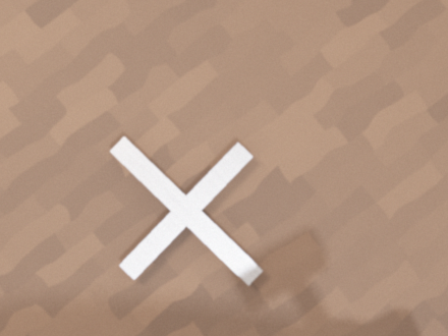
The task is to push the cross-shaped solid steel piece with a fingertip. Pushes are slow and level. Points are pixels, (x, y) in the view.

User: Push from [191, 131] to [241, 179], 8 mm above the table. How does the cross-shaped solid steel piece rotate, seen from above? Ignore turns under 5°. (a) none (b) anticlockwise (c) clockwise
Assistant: c
